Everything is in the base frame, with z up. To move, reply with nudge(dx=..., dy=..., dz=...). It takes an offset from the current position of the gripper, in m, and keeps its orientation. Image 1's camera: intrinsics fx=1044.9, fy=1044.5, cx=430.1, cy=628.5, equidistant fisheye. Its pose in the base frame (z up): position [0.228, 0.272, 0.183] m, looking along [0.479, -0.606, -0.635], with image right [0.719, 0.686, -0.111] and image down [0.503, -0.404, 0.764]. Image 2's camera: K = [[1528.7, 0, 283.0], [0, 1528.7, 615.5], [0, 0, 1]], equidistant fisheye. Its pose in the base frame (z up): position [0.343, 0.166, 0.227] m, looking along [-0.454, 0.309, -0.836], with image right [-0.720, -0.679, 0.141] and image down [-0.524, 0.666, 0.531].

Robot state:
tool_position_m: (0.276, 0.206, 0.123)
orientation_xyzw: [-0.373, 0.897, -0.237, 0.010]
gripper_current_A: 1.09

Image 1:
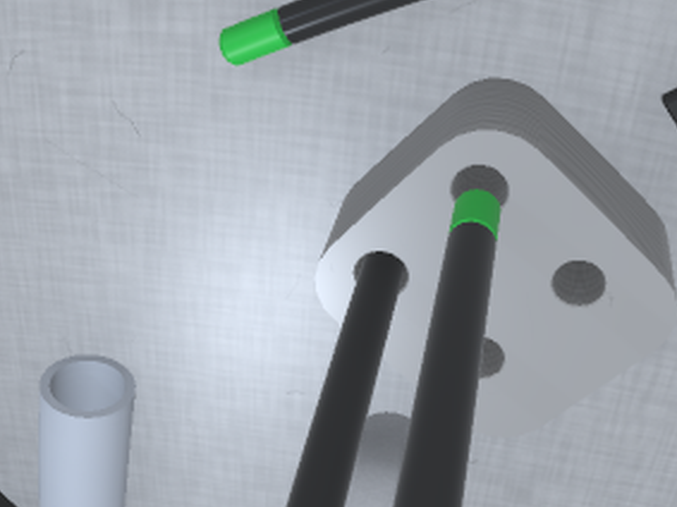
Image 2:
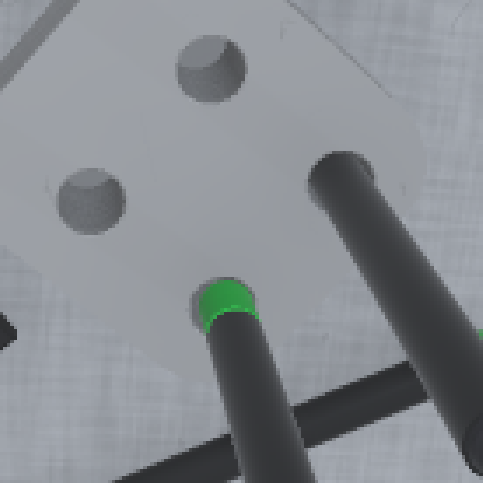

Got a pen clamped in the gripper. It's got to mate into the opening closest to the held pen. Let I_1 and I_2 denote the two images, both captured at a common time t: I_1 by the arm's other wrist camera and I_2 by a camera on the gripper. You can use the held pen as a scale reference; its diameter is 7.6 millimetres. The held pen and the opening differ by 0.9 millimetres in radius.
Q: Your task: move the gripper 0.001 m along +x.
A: nudge(dx=0.001, dy=0.000, dz=0.000)

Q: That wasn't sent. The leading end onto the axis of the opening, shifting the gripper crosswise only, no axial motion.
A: nudge(dx=-0.001, dy=0.001, dz=0.000)
